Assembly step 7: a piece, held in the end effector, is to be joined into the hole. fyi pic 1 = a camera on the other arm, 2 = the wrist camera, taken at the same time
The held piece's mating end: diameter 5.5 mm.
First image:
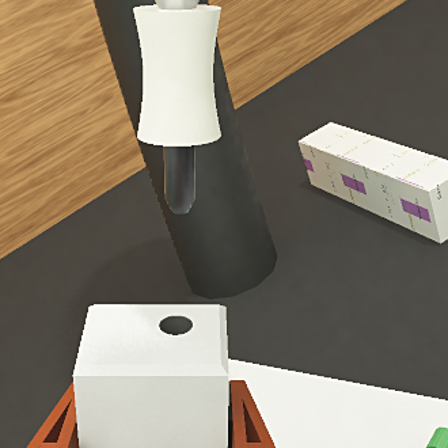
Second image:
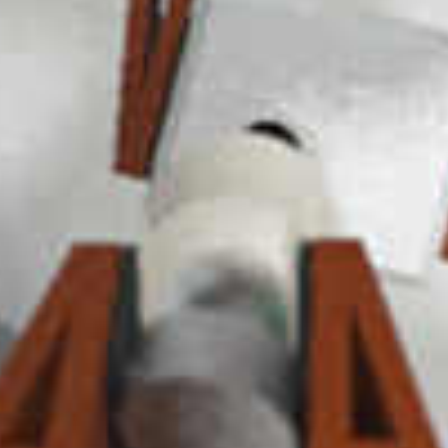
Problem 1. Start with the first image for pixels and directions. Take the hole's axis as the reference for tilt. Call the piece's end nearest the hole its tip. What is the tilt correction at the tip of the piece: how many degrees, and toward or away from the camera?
6.7° away from the camera

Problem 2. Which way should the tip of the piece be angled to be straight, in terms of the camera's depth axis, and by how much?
Away from the camera, 6.7°
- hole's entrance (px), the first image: [175, 325]
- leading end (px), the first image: [180, 211]
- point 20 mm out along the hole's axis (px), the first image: [174, 233]
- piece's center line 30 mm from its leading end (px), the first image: [177, 42]
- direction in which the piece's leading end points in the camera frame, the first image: [0.00, 0.95, 0.32]
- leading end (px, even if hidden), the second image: [249, 185]
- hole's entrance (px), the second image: [266, 156]
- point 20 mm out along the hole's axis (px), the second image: [264, 180]
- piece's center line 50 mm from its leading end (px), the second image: [218, 364]
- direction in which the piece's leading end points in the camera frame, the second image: [0.00, -0.02, 1.00]
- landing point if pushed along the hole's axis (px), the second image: [253, 155]
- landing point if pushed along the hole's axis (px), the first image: [181, 324]
